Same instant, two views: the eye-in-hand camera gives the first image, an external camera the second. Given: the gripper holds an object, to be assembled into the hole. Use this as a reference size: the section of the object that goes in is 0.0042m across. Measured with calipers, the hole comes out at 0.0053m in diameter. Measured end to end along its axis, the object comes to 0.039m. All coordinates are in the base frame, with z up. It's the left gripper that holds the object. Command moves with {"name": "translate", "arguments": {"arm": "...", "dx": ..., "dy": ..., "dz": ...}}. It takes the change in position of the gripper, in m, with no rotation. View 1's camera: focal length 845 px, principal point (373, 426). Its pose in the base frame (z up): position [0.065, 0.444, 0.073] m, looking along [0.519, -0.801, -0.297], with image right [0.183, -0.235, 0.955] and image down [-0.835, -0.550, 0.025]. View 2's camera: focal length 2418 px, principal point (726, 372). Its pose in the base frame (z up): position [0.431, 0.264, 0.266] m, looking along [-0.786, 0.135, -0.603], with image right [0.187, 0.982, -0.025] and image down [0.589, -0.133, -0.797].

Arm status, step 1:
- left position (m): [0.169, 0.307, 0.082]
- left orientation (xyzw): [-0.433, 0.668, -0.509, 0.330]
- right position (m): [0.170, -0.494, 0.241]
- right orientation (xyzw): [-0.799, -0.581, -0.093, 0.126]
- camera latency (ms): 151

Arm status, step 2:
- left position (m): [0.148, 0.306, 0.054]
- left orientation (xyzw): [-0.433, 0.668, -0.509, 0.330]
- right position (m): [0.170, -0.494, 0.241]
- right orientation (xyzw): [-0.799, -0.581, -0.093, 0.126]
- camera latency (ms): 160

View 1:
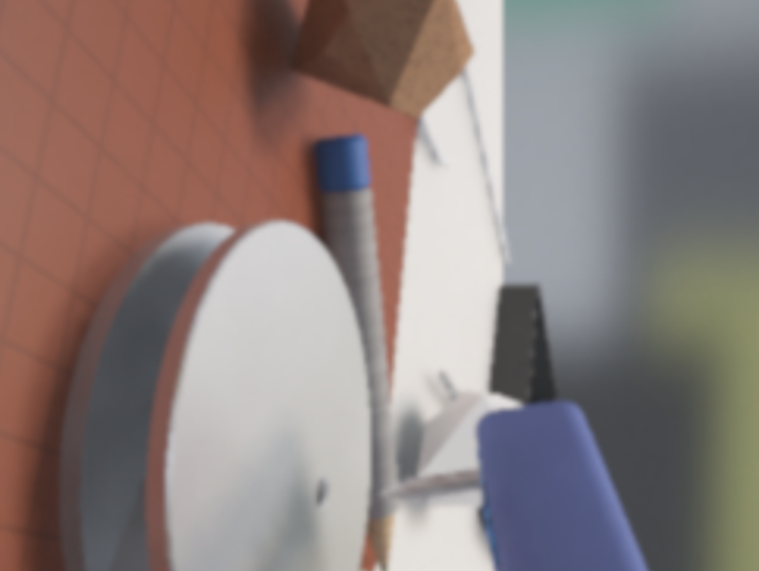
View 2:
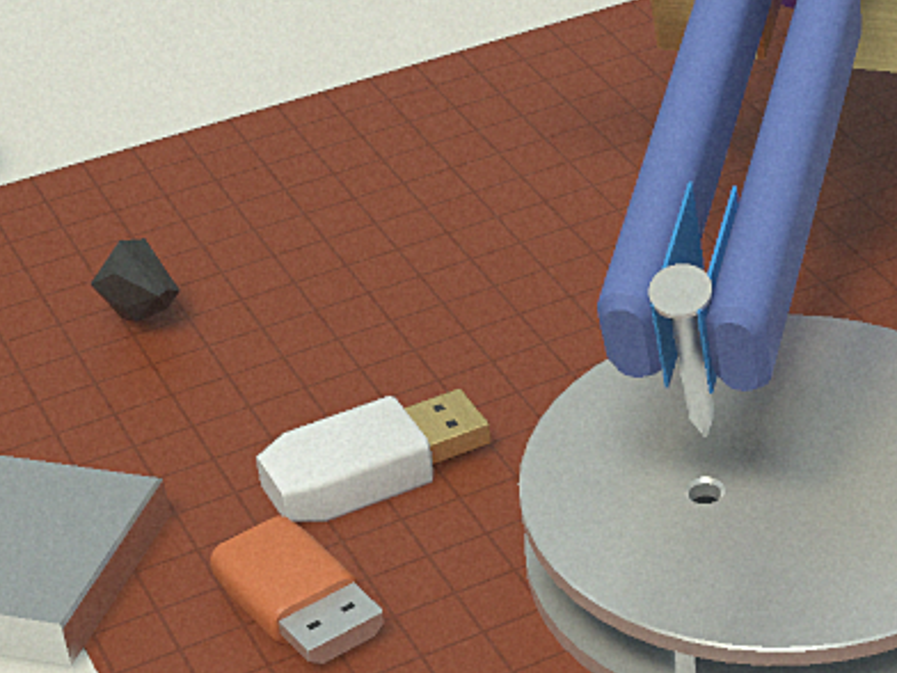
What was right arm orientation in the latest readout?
[-0.799, -0.581, -0.093, 0.126]
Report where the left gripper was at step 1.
[0.169, 0.307, 0.082]
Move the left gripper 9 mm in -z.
{"name": "translate", "arguments": {"arm": "left", "dx": 0.000, "dy": 0.000, "dz": -0.009}}
